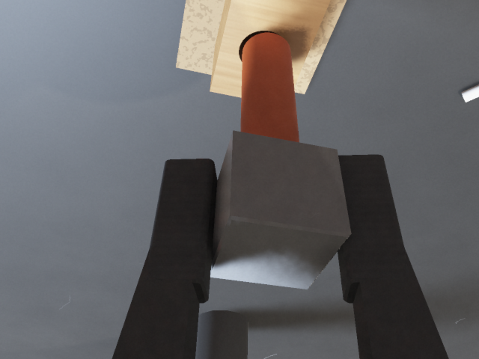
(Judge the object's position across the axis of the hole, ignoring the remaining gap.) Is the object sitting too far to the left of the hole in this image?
No
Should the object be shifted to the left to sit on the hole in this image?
Yes
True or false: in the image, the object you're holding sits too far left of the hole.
False
